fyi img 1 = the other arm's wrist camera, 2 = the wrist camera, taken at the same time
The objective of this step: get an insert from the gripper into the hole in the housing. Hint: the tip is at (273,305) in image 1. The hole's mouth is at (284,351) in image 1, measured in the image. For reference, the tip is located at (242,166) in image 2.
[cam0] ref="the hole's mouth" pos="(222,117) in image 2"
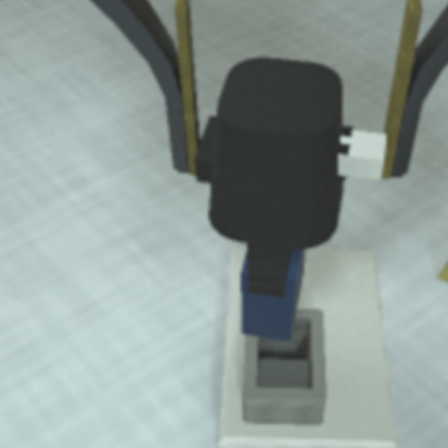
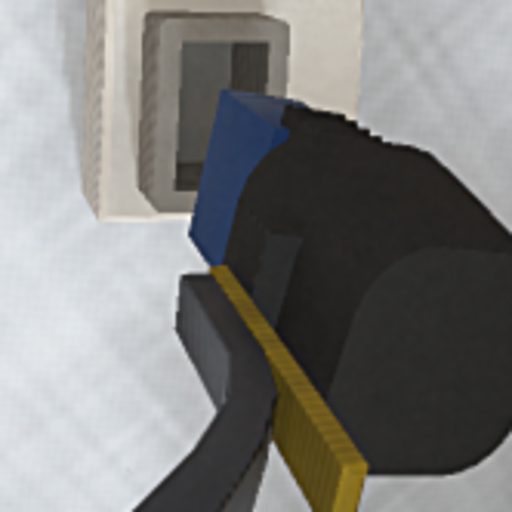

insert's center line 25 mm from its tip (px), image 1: (276,234)
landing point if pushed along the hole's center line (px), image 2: (200,133)
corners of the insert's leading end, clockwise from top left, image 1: (258,272), (302,278), (290,341), (243,334)
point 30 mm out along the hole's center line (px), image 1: (289,275)
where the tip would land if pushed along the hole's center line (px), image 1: (271,358)

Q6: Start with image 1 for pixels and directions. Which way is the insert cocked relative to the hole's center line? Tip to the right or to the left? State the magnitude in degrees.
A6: 0°

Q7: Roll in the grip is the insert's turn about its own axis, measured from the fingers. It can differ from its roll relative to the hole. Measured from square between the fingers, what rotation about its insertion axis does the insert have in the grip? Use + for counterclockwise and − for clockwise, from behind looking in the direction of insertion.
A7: -9°

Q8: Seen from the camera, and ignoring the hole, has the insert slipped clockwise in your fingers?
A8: Yes

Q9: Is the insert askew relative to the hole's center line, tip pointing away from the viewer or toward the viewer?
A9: away

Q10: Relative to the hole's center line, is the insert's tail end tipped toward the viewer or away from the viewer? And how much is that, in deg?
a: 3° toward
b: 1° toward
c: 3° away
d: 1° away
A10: a
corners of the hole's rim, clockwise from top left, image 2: (181,41), (269,42), (260,189), (174,191)

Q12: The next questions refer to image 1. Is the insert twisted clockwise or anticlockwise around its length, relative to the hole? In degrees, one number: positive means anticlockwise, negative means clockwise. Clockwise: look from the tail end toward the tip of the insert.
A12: -9

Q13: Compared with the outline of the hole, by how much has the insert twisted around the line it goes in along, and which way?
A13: Clockwise, 9°.
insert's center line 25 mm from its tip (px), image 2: (304,228)
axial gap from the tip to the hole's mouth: 21.8 mm

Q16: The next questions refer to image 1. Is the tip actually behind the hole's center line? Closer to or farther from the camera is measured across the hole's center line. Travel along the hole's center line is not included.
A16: no

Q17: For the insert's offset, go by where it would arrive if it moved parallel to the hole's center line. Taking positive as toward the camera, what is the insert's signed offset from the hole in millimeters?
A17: +2.8 mm

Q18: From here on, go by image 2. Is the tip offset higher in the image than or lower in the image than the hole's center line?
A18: lower
